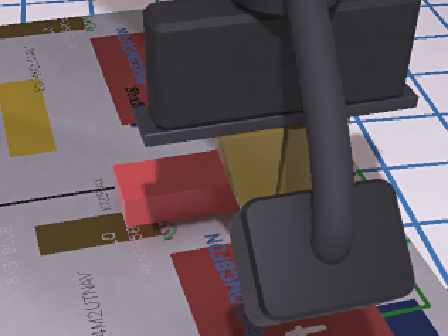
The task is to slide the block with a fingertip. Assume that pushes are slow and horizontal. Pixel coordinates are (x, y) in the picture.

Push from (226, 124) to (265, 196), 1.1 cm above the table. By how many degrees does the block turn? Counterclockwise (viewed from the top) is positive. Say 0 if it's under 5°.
-45
